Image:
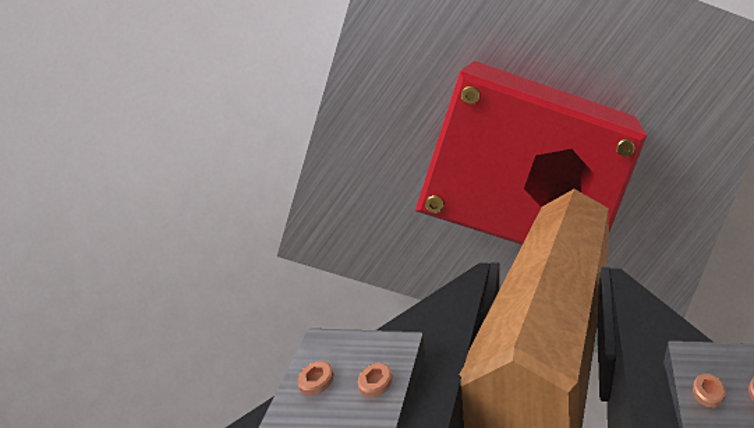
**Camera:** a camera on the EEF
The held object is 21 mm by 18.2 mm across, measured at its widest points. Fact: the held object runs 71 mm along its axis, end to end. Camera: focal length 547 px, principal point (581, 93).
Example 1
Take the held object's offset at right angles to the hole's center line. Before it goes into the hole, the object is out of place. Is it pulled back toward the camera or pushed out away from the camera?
Pushed out
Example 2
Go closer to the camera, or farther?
Closer.
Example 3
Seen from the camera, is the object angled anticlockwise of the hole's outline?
Yes
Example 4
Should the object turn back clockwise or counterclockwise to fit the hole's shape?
clockwise
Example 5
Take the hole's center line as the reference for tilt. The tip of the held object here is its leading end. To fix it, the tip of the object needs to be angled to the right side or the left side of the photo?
It needs to be angled to the left side.
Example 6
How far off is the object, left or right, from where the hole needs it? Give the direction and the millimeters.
4.4 mm right
